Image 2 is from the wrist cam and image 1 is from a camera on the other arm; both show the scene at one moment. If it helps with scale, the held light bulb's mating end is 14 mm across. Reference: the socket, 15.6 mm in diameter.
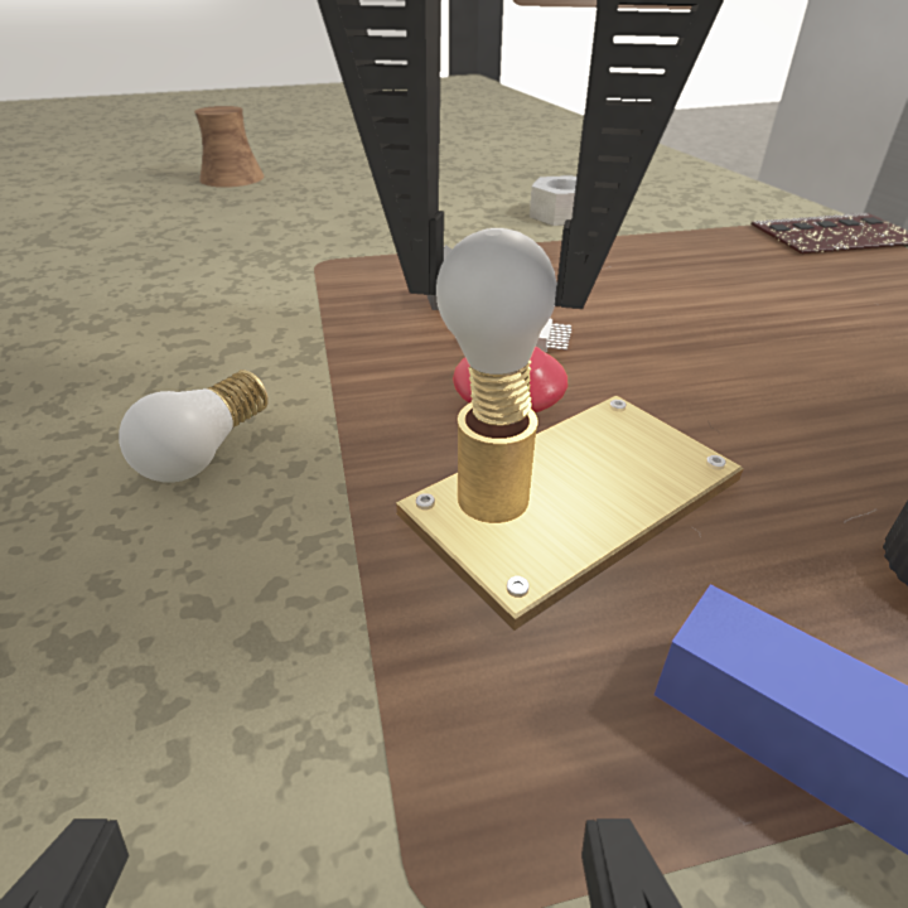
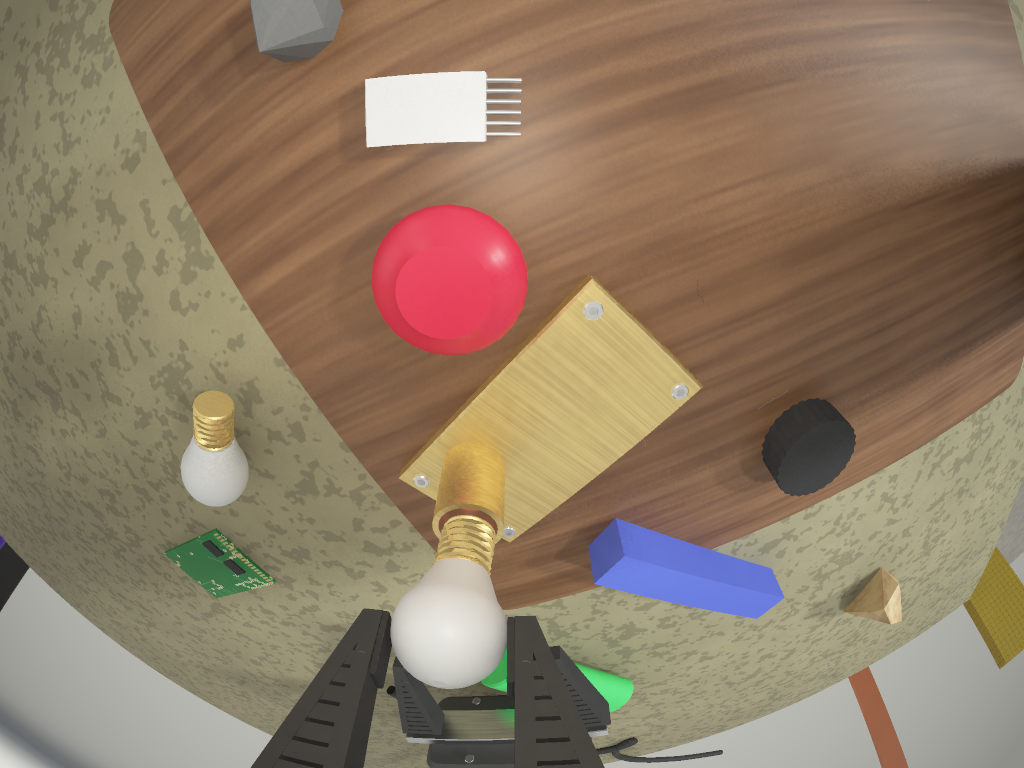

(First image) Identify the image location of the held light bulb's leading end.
(501, 409)
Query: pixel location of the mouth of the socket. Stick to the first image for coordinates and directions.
(497, 419)
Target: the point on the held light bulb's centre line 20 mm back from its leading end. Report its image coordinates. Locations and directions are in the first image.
(497, 333)
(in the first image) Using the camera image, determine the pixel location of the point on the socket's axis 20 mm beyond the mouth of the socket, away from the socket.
(501, 344)
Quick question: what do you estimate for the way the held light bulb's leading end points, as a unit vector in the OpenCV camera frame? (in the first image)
[0.08, 0.79, 0.61]
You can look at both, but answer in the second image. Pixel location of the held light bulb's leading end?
(469, 531)
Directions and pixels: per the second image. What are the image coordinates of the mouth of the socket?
(467, 528)
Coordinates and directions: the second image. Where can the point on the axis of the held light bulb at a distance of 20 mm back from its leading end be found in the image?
(456, 596)
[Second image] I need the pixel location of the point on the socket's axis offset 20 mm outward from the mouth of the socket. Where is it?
(461, 591)
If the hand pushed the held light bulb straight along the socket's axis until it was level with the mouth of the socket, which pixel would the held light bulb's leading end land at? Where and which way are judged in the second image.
(470, 525)
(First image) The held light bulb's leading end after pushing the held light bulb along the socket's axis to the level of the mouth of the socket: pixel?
(500, 417)
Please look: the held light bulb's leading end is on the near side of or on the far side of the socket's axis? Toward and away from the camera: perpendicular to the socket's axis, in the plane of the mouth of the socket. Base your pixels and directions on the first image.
Far side
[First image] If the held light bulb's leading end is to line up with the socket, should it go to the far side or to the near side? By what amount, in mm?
1.1 mm to the near side
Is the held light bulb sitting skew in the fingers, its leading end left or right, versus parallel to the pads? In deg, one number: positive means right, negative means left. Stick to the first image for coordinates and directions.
4.9
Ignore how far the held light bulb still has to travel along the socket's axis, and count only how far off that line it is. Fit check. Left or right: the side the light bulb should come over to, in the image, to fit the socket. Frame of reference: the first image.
Left
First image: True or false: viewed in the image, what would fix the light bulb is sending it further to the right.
False
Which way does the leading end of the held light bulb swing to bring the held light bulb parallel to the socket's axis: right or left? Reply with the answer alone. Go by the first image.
Left
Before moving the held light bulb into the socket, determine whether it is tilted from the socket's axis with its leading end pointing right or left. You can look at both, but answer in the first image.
Right
